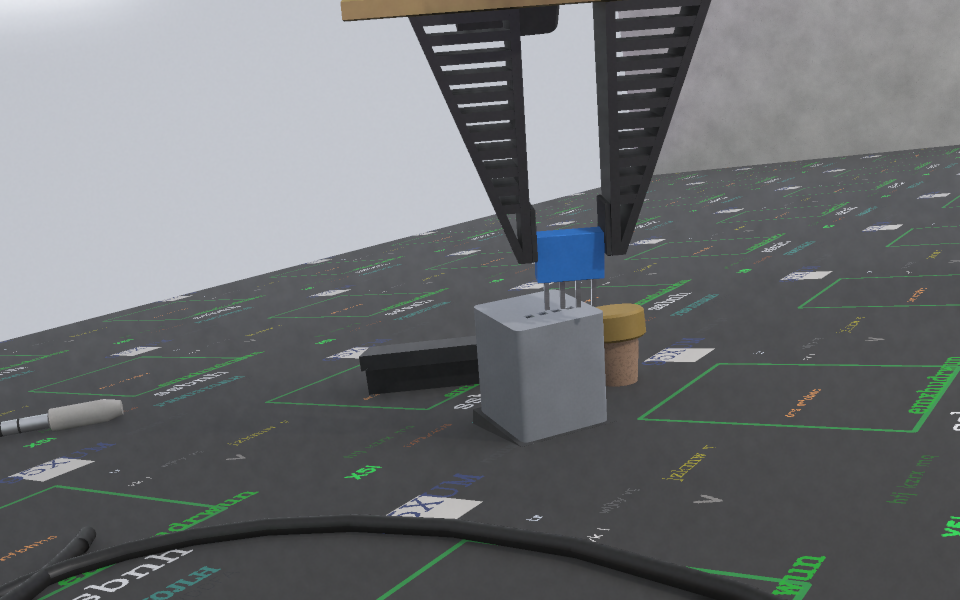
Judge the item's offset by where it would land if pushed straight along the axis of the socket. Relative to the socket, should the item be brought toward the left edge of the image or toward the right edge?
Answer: It should be brought toward the left edge.
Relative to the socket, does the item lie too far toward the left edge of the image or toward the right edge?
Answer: It lies too far toward the right edge.
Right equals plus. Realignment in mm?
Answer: -7 mm
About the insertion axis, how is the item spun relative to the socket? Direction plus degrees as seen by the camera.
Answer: CW 20°
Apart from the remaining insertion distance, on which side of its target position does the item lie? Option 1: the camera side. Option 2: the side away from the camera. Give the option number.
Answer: 1
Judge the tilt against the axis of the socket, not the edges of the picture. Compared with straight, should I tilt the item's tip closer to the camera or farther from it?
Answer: Closer to the camera.
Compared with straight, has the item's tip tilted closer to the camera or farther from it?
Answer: Farther from the camera.
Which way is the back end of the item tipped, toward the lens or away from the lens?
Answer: Toward the lens
